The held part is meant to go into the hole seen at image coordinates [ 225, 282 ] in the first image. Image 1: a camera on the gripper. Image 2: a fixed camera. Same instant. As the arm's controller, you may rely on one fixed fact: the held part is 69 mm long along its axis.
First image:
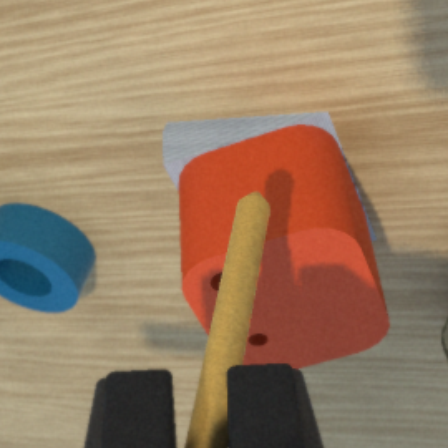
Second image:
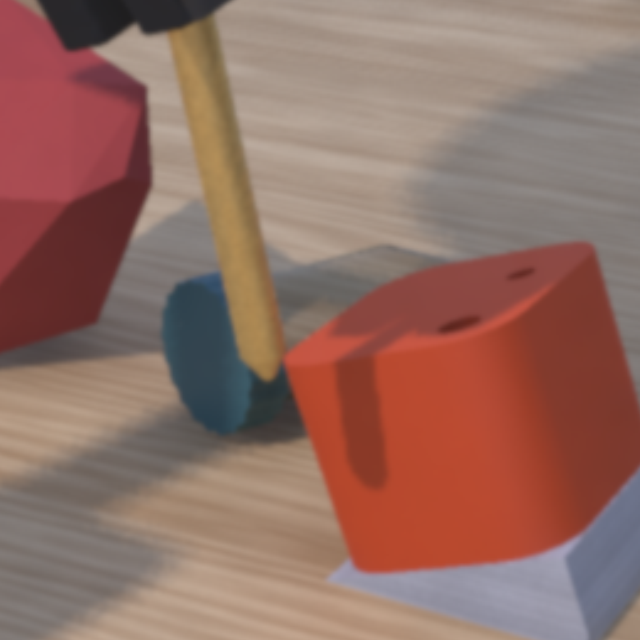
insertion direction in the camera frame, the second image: [0.29, 0.91, 0.29]
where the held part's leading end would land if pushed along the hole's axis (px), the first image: [254, 179]
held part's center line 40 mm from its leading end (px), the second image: [208, 102]

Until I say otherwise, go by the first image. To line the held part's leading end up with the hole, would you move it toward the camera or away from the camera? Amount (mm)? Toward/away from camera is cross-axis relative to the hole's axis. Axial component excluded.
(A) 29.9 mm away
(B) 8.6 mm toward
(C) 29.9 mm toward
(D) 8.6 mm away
A
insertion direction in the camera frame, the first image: [-0.05, -0.70, 0.71]

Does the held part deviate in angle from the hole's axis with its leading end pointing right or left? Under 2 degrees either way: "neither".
right

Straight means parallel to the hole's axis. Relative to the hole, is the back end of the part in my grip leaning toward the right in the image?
No
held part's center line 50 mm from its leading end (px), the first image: [214, 403]
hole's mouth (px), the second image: [459, 324]
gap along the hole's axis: 4.5 mm
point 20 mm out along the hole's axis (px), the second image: [418, 194]
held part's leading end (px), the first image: [256, 194]
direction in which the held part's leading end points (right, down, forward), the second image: [0.15, 0.88, 0.45]
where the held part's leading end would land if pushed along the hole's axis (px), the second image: [279, 407]

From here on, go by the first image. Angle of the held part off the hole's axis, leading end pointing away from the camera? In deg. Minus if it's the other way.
1.8

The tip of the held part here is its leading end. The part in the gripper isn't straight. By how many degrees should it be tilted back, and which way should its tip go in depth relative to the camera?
1.8°, tip toward the camera

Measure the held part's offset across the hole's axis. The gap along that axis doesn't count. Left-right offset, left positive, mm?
-8.1 mm
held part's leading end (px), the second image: [269, 377]
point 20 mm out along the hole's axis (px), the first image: [230, 354]

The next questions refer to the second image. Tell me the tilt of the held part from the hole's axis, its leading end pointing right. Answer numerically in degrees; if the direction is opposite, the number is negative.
-6.4
